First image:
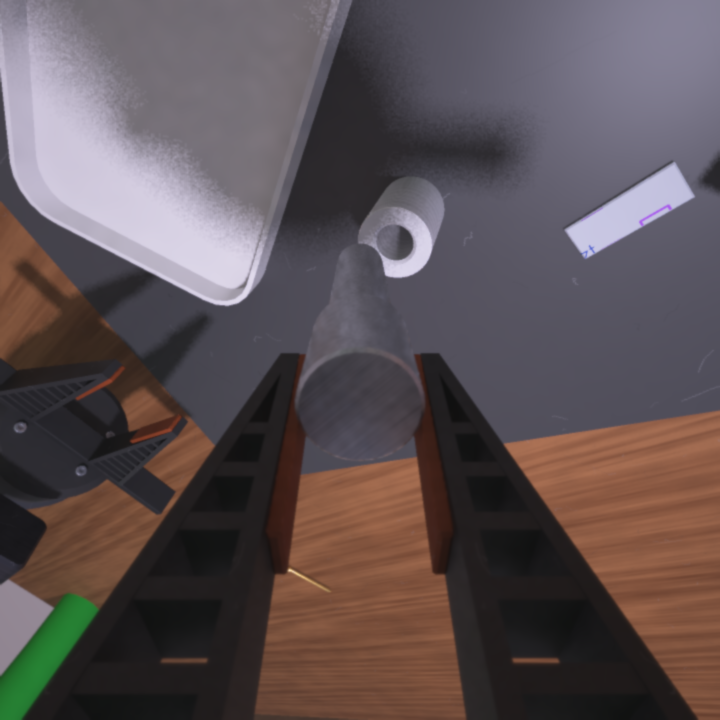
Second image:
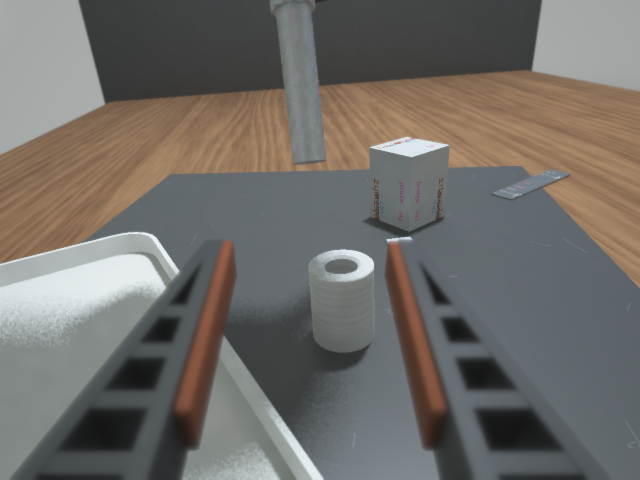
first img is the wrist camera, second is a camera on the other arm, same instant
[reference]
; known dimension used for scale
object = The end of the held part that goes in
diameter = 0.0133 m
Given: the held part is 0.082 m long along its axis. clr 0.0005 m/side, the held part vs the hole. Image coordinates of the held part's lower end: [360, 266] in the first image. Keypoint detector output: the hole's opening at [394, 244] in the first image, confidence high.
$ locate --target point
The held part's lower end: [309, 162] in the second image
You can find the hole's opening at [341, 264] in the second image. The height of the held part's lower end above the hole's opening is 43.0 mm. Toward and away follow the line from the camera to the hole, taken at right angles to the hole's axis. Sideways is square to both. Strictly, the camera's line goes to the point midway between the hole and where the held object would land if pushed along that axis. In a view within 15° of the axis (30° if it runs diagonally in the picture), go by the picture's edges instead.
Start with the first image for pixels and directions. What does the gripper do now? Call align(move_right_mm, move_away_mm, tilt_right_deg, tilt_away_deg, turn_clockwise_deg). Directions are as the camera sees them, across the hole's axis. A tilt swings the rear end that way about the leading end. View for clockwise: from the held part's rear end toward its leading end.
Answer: align(6.2, 10.3, -7, 20, 0)

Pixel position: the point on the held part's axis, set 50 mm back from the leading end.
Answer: [360, 325]

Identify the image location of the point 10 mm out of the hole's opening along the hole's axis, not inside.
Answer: [388, 255]

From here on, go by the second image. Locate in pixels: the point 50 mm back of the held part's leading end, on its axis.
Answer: [295, 30]

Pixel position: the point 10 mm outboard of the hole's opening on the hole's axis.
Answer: [340, 243]

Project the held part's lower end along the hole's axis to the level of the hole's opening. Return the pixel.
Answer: [316, 258]

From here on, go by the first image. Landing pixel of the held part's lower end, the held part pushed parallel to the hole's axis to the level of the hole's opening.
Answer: [391, 212]
